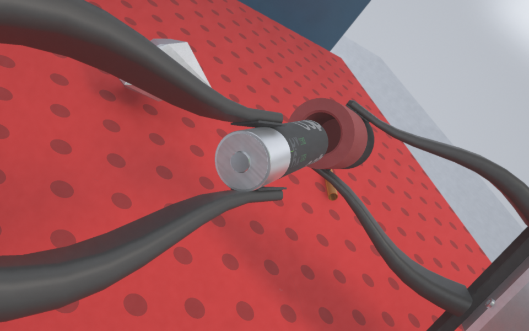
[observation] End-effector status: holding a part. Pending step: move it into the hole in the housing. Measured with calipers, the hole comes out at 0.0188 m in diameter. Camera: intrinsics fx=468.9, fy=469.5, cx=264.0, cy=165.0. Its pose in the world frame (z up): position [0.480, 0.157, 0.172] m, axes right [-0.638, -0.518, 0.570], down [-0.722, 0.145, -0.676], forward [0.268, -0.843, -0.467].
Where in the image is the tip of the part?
x=307, y=141
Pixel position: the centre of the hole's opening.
x=319, y=133
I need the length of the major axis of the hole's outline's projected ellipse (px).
43
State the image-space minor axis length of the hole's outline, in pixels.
41
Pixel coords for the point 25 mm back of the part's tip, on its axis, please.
x=287, y=147
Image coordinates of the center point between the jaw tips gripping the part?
x=272, y=156
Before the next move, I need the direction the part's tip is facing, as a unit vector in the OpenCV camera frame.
[0.38, -0.14, 0.92]
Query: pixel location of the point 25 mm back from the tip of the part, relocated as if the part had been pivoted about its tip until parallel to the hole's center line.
x=287, y=138
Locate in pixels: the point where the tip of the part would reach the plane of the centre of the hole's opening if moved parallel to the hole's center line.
x=314, y=143
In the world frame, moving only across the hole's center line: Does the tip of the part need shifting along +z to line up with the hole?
Yes
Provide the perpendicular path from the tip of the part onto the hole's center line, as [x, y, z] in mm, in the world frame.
[1.4, -1.0, 4.4]
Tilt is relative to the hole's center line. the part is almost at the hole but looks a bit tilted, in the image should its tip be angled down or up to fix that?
its tip should be angled down.
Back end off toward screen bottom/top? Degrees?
Toward screen bottom, 8°
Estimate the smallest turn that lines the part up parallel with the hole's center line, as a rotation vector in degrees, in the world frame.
[6, 1, -6]
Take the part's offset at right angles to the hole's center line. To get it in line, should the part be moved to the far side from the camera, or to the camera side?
To the camera side, 1.3 mm.
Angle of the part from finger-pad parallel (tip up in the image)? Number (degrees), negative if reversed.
+8
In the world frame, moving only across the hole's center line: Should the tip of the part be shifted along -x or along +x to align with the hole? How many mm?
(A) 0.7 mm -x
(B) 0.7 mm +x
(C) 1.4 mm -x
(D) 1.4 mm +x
D
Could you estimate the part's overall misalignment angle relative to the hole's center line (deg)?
8
